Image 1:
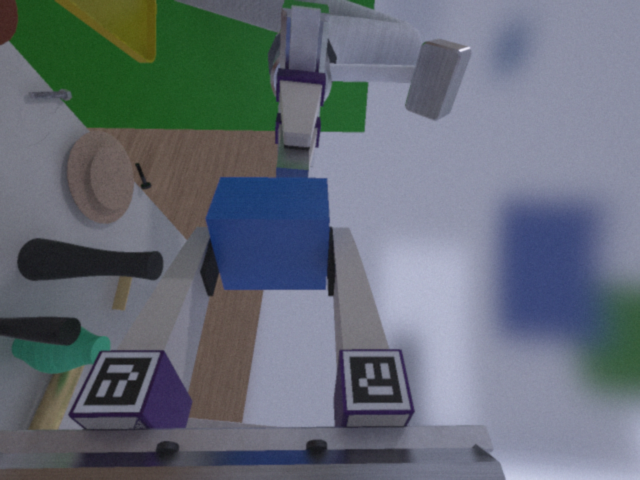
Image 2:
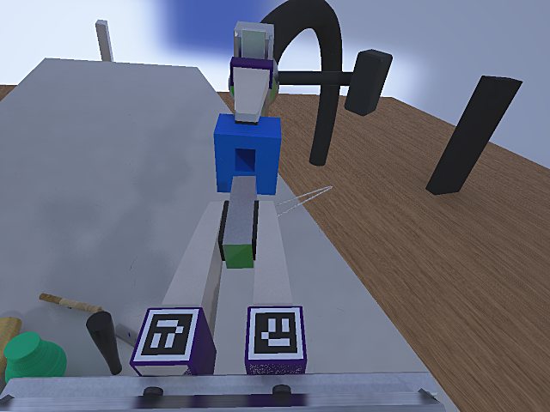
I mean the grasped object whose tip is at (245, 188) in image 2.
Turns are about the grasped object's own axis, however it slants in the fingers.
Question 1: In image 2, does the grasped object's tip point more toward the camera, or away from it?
Away
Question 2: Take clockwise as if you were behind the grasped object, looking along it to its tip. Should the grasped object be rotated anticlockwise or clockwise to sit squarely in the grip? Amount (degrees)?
0 degrees
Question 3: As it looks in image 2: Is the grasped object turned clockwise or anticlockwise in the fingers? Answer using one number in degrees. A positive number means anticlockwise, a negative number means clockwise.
0
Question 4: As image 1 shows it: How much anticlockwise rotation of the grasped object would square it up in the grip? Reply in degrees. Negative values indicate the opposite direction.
0
